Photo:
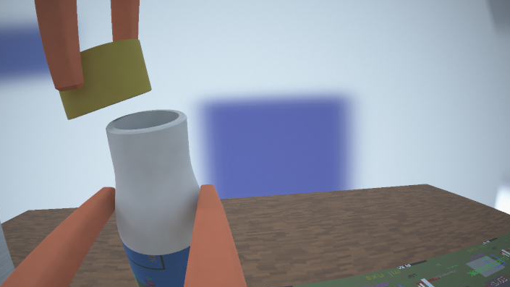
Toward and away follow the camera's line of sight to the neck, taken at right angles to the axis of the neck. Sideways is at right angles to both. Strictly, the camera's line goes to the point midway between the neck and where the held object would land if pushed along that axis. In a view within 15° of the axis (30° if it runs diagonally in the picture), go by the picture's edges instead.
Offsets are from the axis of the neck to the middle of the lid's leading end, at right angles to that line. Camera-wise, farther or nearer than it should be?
Farther
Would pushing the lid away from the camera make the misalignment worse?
Yes
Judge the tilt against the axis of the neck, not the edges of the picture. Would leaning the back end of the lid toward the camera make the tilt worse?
No
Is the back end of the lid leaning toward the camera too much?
No
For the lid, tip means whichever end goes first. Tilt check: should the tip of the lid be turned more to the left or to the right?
left
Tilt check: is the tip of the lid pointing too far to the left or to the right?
right
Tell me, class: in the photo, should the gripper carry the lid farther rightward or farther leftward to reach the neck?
It should carry it farther rightward.
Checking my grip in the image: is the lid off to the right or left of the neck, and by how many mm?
Left, 12 mm
